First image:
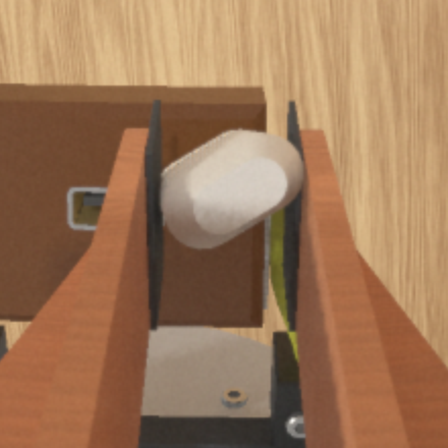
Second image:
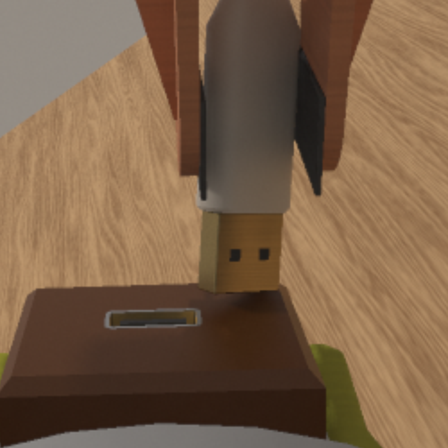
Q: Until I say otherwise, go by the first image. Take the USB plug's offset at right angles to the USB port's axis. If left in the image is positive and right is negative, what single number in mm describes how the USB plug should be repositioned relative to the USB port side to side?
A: +11.2 mm
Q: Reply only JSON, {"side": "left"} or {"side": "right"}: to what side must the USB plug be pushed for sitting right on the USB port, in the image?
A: {"side": "left"}
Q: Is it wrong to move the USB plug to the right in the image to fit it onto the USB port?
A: Yes
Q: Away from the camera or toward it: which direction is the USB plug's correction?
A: Away from the camera.
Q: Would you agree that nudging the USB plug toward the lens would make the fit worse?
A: Yes
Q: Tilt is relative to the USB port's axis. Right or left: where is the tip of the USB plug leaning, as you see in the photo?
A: left
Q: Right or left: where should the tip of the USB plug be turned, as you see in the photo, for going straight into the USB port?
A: right
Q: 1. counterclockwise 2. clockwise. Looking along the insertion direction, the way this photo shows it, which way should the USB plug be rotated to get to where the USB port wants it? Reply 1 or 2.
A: 2
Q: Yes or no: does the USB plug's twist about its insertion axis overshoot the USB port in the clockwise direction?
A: No
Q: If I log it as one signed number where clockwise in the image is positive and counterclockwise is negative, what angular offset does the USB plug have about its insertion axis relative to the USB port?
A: -30.5°
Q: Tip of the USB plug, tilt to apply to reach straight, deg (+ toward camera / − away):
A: 12.2°
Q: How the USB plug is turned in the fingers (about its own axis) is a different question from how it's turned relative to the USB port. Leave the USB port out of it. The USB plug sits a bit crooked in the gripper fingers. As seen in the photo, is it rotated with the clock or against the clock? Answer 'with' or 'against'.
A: against
